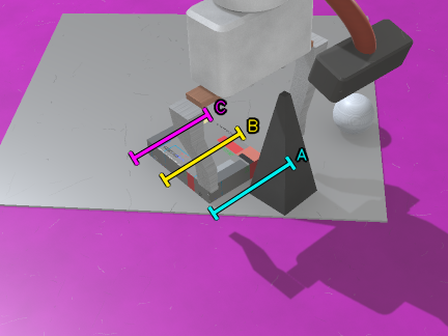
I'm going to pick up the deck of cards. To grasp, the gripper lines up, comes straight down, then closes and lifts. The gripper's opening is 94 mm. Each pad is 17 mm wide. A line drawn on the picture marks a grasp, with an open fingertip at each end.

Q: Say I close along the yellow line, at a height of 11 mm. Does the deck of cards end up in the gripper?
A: Yes.
